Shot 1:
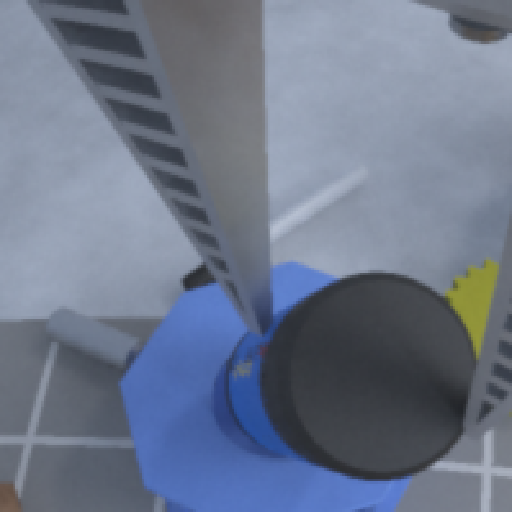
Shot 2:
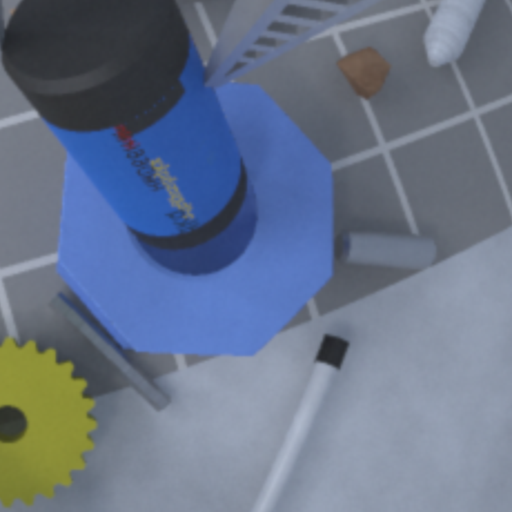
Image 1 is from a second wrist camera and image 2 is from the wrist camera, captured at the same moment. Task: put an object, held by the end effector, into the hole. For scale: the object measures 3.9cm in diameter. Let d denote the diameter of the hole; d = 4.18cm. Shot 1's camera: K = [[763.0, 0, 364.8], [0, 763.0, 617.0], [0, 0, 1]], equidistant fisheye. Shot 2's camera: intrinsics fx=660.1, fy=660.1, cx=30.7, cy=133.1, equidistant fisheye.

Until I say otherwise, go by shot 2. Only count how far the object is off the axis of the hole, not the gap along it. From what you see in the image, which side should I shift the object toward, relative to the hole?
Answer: The right

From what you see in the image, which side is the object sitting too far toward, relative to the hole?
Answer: The left

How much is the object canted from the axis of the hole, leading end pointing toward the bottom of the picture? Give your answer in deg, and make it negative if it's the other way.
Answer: 18.5

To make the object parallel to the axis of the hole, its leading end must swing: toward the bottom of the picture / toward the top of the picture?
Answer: Up

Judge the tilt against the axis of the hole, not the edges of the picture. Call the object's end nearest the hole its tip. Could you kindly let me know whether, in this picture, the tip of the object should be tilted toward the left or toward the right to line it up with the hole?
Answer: The tip should be tilted toward the left.

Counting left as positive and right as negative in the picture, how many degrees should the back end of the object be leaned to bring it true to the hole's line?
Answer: -25.7°

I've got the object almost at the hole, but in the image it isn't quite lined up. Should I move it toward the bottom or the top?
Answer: bottom

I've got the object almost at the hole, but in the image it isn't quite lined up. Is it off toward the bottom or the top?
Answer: top
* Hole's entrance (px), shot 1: (281, 391)
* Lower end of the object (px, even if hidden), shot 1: (294, 384)
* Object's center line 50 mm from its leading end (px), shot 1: (344, 379)
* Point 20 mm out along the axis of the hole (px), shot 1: (274, 356)
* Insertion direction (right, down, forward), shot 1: [-0.02, 0.21, 0.98]
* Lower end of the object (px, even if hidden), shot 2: (183, 191)
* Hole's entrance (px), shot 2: (195, 208)
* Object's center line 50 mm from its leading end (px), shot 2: (124, 89)
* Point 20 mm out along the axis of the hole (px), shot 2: (210, 195)
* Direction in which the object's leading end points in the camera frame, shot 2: [0.45, 0.55, 0.70]
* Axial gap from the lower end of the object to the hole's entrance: 13.0 mm
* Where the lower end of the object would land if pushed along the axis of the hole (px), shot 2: (175, 200)
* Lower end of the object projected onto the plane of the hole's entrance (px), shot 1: (297, 405)

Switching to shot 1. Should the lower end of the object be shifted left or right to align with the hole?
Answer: Left
